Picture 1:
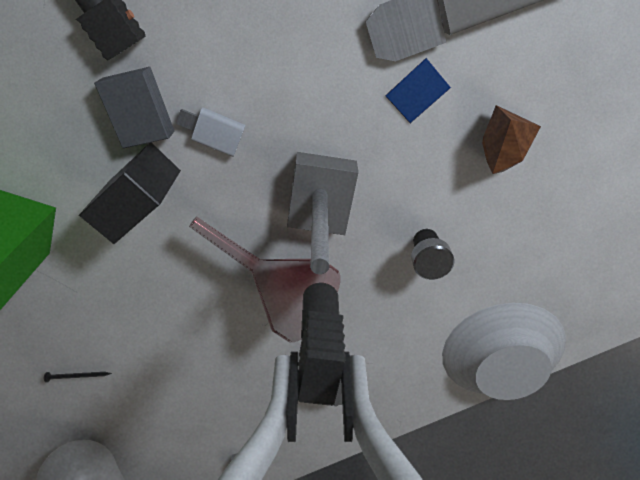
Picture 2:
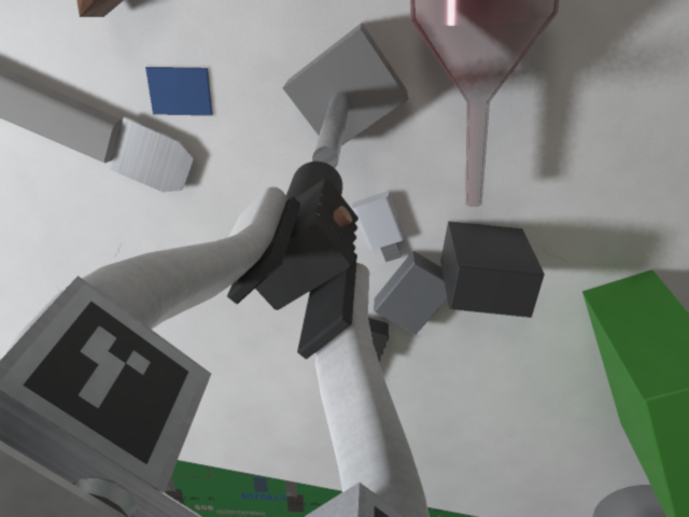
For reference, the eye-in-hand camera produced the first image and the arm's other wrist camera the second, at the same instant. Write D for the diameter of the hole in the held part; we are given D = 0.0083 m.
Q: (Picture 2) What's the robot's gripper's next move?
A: It's lined up and straight, so slide it straight on.
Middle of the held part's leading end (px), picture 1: [320, 296]
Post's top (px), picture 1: [319, 266]
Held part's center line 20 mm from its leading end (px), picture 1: [320, 332]
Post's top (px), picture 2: [325, 159]
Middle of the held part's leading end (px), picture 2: [317, 185]
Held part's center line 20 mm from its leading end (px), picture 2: [308, 218]
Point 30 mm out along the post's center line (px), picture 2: [314, 201]
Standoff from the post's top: 20 mm
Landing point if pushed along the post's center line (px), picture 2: [324, 158]
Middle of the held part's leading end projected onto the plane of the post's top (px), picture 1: [320, 266]
